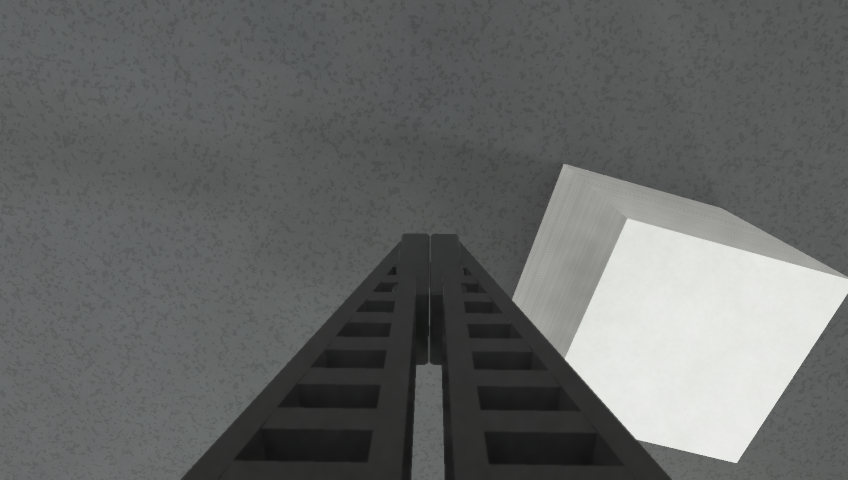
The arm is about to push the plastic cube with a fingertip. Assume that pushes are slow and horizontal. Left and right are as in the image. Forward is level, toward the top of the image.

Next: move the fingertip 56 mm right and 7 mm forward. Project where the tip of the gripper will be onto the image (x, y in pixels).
(654, 237)

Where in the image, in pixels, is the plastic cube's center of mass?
(641, 299)

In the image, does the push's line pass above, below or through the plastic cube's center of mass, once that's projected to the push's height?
Above it

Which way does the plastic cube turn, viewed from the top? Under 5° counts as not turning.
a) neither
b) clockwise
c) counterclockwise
b

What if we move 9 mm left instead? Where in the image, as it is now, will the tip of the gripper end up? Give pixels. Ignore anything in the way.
(395, 263)

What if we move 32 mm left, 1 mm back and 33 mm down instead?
(331, 223)
